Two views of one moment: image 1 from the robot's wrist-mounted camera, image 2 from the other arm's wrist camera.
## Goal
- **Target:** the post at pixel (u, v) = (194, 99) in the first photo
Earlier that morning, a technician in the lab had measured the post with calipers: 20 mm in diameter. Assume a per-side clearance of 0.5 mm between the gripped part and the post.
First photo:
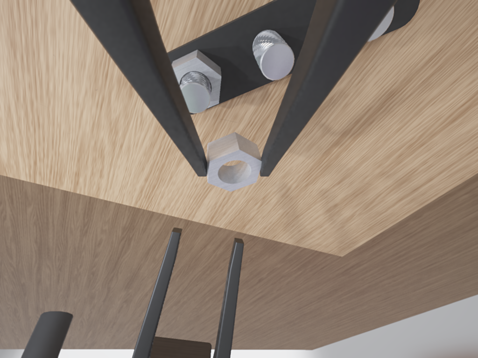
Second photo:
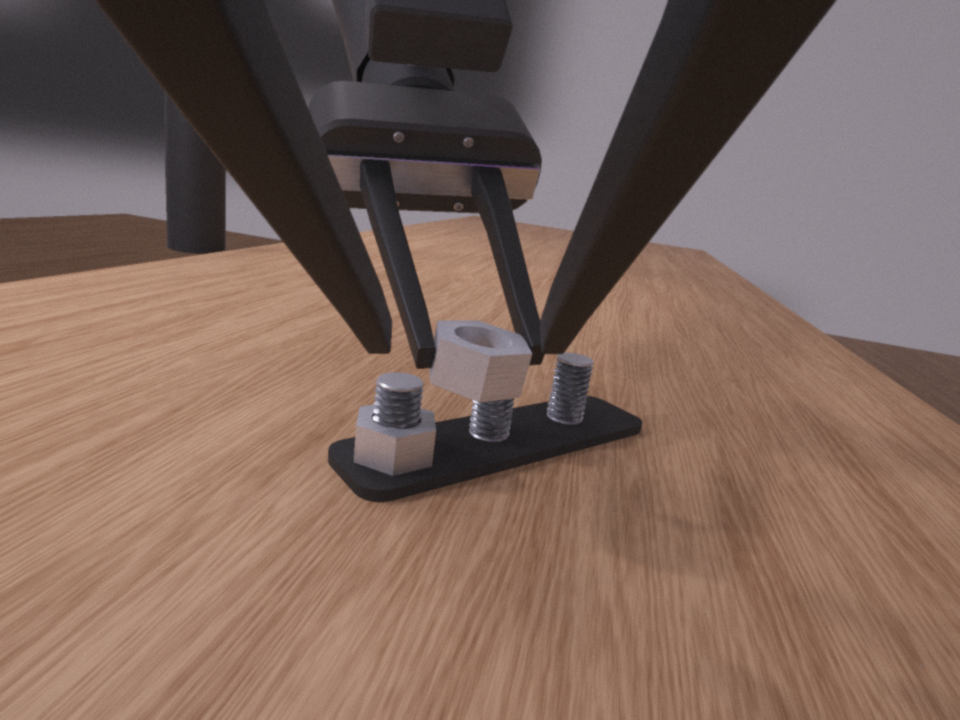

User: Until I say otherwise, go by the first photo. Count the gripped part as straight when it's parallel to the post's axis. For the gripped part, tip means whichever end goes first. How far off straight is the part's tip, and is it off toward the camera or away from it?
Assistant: 3.7°, toward the camera
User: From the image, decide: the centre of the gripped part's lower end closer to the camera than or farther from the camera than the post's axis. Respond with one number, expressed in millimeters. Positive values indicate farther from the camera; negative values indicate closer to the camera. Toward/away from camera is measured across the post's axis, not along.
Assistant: 31.9
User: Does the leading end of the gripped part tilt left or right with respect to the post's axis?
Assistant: Left
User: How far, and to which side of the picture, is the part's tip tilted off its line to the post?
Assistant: 4.2° to the left
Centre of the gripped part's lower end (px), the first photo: (230, 154)
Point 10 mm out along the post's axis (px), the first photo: (193, 106)
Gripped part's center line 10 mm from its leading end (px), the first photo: (233, 164)
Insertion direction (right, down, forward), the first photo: [-0.09, -0.69, 0.72]
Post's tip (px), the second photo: (400, 380)
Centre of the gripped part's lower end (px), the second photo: (473, 380)
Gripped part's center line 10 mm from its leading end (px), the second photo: (479, 354)
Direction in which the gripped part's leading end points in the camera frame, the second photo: [-0.21, 0.91, 0.35]
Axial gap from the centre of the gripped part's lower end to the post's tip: 13.4 mm
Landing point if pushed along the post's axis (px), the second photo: (468, 414)
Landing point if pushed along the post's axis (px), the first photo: (229, 142)
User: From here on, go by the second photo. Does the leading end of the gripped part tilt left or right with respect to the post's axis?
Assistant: Left
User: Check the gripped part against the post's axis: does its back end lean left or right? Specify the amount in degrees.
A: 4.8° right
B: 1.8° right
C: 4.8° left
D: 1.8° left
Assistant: A
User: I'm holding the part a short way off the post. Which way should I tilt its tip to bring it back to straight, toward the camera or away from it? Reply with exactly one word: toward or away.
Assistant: toward
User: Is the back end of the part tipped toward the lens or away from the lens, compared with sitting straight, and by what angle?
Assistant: Toward the lens, 2.9°
